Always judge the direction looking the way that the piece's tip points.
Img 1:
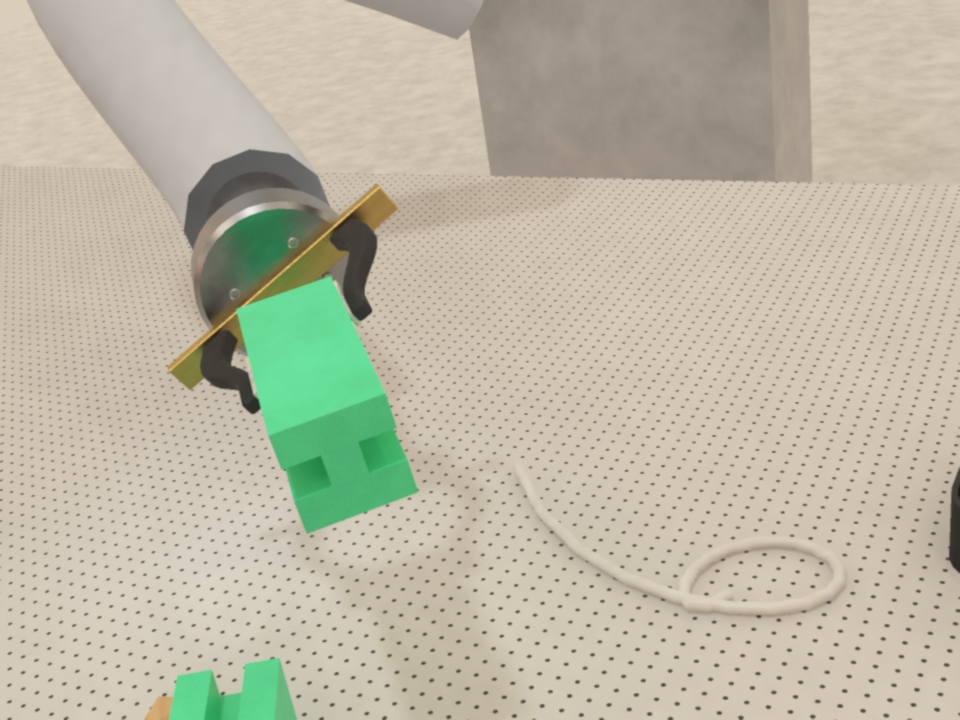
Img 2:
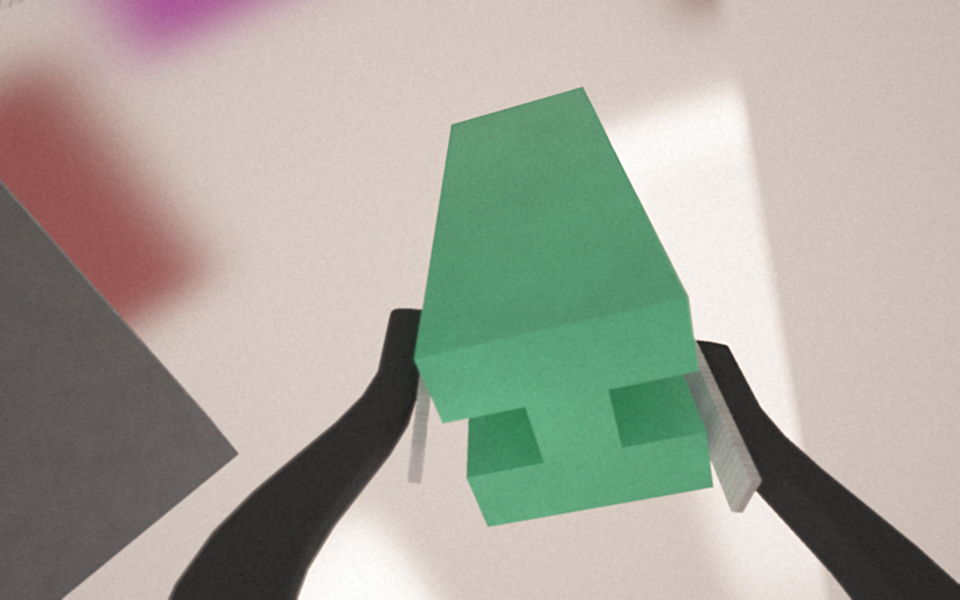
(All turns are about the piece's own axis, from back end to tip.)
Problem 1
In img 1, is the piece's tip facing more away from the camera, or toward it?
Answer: toward
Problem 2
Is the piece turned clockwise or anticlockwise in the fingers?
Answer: anticlockwise
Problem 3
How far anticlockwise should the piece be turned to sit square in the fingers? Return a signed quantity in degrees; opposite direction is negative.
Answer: -24
